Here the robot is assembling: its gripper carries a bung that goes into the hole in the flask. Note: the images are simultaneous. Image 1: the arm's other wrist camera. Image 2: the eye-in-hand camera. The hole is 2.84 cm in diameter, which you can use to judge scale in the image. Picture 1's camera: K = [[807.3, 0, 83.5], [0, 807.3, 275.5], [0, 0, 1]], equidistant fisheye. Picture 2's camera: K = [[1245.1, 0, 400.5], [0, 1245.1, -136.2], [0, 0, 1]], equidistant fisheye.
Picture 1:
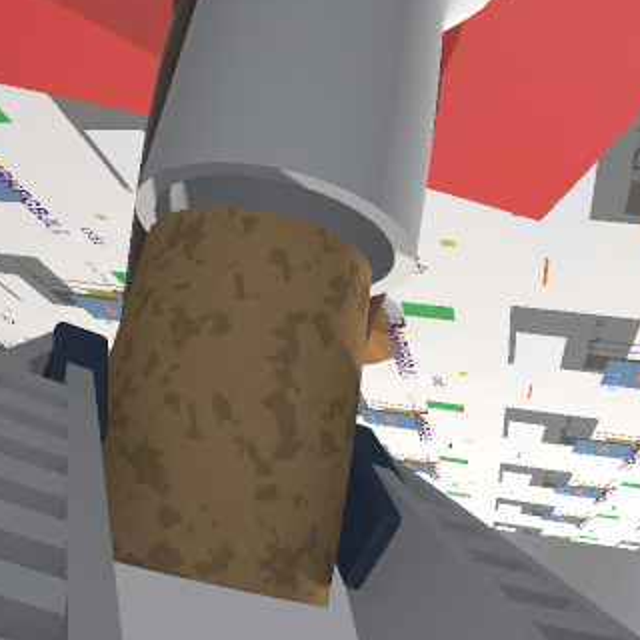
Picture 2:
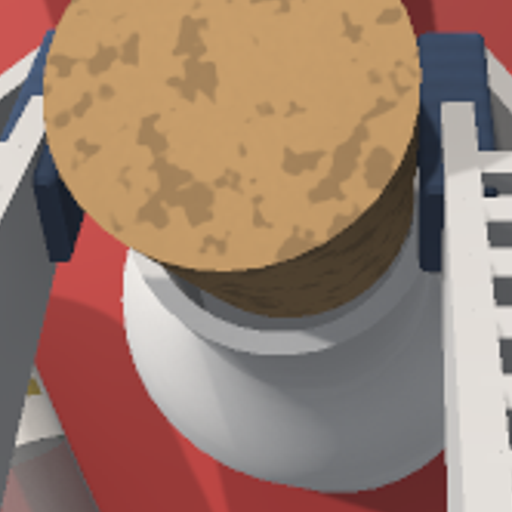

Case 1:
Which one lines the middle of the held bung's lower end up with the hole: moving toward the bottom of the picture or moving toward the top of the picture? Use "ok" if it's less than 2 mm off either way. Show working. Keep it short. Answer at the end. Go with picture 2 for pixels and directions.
Leading end at (287, 193), hole at (279, 198)
Gap along the axis ≈ 3.2 mm
Pushed straight in, it lands at (290, 201)
Its miss has a component of 2.4 px toward the bottom of the picture
Scale that way ≈ 9.2 px/mm
Offset = 2.4 / 9.2 = 0.3 mm
Answer: ok
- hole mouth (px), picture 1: (273, 240)
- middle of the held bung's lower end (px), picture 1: (258, 261)
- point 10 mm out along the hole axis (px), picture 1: (253, 320)
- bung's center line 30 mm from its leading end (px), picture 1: (200, 526)
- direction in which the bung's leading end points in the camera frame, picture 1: [0.25, -0.91, 0.32]
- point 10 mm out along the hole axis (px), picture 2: (269, 173)
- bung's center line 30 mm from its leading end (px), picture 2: (238, 103)
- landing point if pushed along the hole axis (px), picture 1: (264, 236)
